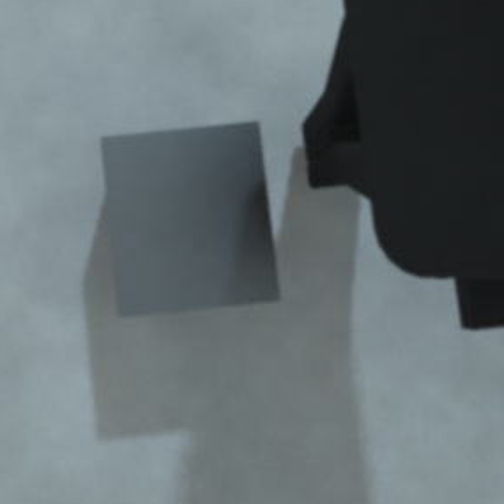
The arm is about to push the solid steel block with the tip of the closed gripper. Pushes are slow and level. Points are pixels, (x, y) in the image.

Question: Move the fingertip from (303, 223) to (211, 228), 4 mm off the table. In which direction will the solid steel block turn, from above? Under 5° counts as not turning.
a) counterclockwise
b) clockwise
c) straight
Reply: c
